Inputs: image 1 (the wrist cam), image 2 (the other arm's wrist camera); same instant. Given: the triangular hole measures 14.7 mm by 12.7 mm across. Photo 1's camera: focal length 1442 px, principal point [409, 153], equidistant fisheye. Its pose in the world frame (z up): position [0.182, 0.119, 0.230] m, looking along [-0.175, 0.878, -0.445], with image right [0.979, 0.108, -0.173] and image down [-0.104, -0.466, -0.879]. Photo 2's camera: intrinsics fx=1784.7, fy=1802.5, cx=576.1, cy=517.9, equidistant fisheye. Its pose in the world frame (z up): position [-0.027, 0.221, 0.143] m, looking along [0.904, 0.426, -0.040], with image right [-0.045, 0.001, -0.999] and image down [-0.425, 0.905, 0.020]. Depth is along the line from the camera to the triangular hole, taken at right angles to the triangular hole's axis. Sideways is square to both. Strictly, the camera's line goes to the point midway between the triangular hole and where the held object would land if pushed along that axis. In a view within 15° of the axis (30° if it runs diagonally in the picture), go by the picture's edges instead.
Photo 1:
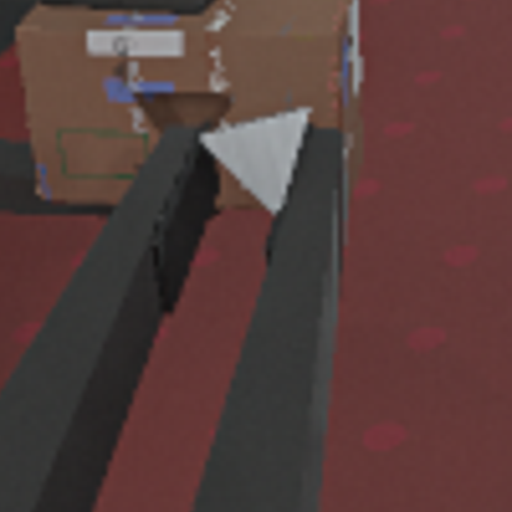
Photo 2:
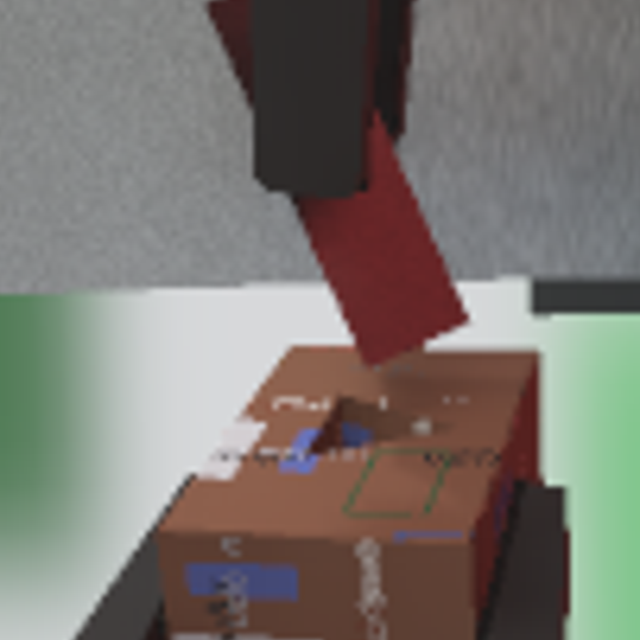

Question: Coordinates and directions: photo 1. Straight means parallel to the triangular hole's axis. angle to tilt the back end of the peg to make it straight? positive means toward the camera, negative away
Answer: -29°
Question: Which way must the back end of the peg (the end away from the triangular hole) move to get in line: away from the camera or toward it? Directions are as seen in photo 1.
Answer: Away from the camera
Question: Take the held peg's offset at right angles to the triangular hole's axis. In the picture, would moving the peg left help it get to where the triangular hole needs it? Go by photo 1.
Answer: Yes
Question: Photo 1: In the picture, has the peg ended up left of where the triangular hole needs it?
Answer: No
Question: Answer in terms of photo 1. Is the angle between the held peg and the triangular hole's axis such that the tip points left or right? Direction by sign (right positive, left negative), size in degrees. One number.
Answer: 0
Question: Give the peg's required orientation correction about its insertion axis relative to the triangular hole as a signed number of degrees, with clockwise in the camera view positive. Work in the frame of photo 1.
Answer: 12°
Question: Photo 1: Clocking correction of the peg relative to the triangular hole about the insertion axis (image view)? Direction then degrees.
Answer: CW 12 deg
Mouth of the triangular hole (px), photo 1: [185, 121]
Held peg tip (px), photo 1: [254, 146]
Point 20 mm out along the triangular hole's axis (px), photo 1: [144, 195]
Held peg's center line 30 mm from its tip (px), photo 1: [260, 152]
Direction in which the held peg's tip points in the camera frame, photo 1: [-0.13, -0.03, 0.99]
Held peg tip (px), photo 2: [404, 352]
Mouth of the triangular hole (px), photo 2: [368, 425]
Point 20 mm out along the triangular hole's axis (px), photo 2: [355, 207]
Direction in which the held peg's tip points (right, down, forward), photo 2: [0.41, 0.91, 0.12]
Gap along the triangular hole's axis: 3.3 mm
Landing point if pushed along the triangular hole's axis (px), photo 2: [406, 386]
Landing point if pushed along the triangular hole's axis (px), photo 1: [259, 134]
